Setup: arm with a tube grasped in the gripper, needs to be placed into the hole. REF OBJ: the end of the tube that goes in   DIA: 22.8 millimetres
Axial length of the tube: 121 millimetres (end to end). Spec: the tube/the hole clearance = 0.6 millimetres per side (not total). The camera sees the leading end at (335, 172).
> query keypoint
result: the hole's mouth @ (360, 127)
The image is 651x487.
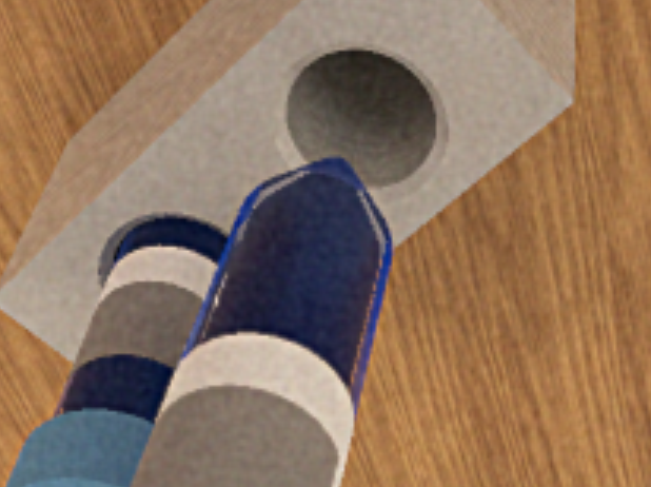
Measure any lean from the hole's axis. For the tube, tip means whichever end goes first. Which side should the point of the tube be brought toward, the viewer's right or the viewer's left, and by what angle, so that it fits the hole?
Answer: The viewer's left, 2°

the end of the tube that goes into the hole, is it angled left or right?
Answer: right

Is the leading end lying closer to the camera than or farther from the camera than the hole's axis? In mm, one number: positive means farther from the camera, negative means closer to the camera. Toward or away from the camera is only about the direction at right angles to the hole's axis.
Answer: 2
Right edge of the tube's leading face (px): (354, 178)
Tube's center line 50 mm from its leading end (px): (277, 363)
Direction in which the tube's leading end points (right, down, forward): [0.05, -0.68, 0.73]
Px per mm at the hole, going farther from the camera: 5.7
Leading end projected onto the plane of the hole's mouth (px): (344, 137)
